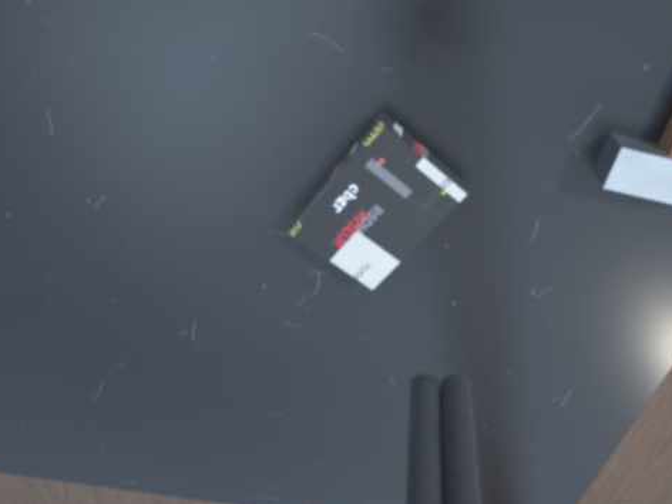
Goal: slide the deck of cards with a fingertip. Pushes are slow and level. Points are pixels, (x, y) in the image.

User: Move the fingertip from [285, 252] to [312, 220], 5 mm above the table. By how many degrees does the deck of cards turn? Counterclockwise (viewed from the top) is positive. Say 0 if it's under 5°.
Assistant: -9
